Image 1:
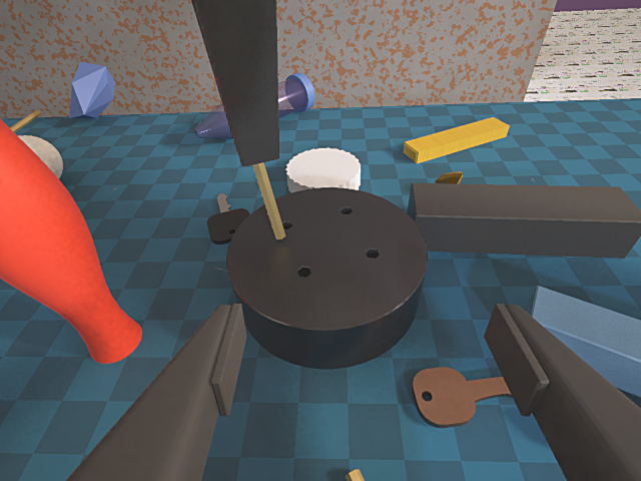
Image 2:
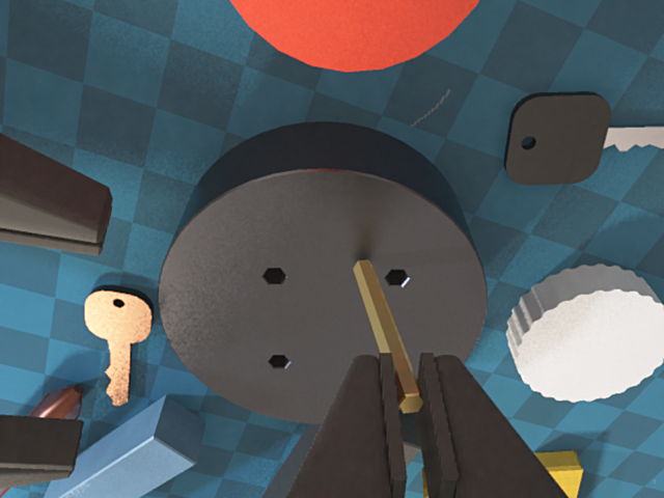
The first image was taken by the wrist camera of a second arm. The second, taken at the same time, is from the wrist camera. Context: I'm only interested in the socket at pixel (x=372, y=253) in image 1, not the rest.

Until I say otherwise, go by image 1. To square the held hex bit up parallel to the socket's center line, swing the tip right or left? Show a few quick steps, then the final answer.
Tip at [280, 236]
30 mm back along its center line: [262, 178]
If it were straight, that would be at [271, 181]
The difference has a component of 9.7 px left
At about 2.49 px/mm, that's 9.7 / 2.49 = 3.9 mm
Its tail end leans asin(3.9 / 30) = 7° that way, so its tip points right
Answer: Left
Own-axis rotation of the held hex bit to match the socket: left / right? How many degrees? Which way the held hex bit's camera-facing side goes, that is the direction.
1° left
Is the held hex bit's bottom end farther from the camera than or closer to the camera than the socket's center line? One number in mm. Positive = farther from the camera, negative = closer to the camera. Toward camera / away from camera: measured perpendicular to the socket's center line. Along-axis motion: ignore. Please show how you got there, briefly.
Image 1: tip at [280, 236], socket at [372, 253]
Image 2: tip at [363, 267], socket at [279, 362]
Let g be the gap along the axis, d the offset away from image 1's camera, and s the offset to the right in image 1
s ≈ -40.2 mm
In image 1 it looks 4.4 mm out along the axis: 0.71 g + 0.7 d + 0.13 s = 4.4
In image 2 it looks 18.4 mm across the axis (right is positive): 0.98 d - 0.17 s = 18.4
Solving: g = 1.9 mm, d = 11.8 mm
Answer: 11.8
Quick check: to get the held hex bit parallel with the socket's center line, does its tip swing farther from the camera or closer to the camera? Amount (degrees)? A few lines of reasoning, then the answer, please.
Tip at [280, 236]
30 mm back along its center line: [262, 178]
If it were straight, that would be at [271, 181]
The difference has a component of 4.2 px farther from the camera
At about 1.41 px/mm, that's 4.2 / 1.41 = 3.0 mm
Its tail end leans asin(3.0 / 30) = 6° that way, so its tip points closer to the camera
Answer: 6° farther
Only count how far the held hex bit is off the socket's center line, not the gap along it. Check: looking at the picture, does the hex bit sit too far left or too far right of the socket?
Too far left
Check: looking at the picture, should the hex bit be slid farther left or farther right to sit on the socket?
Farther right
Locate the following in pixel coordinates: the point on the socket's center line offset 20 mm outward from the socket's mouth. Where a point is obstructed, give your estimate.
[374, 217]
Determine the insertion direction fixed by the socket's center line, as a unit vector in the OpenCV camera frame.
[0.05, 0.73, 0.68]
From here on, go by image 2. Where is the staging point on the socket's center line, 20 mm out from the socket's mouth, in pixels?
[273, 418]
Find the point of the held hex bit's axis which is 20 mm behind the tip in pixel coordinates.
[379, 312]
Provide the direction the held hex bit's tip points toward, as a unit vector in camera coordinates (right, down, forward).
[-0.13, -0.48, 0.87]
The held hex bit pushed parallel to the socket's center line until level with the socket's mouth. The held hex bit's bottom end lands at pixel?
[362, 263]
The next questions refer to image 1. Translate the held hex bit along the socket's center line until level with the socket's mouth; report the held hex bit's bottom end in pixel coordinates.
[281, 239]
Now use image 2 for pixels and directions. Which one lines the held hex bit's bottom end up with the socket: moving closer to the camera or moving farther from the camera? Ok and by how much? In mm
35.8 mm farther
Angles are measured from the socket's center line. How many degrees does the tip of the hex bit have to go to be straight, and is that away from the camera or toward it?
6°, toward the camera
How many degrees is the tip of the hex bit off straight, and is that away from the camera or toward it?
6°, away from the camera
